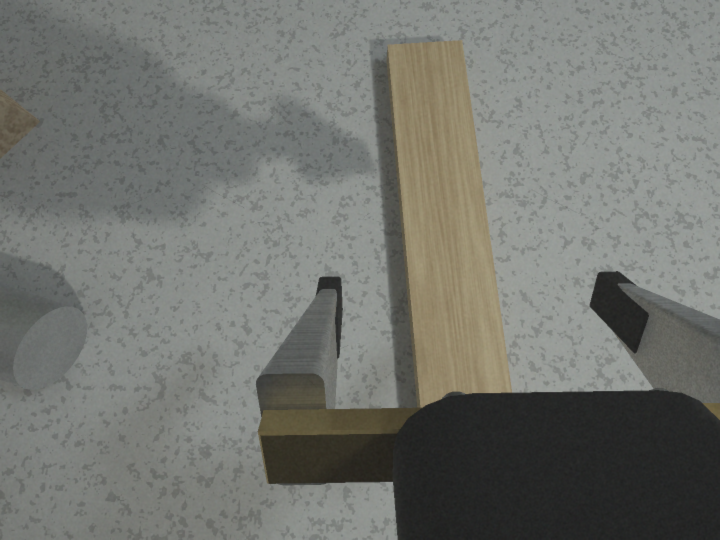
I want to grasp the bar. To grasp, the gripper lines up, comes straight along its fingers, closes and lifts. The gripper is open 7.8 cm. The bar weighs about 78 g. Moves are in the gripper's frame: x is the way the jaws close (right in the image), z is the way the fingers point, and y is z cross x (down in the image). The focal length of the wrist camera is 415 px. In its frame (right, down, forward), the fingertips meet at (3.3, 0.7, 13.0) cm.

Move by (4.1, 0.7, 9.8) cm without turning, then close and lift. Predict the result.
A finger hits the bar on the way in.

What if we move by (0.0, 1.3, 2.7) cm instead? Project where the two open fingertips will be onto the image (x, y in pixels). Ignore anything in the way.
(346, 288) and (549, 284)

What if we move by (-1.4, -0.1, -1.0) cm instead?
(291, 308) and (561, 303)
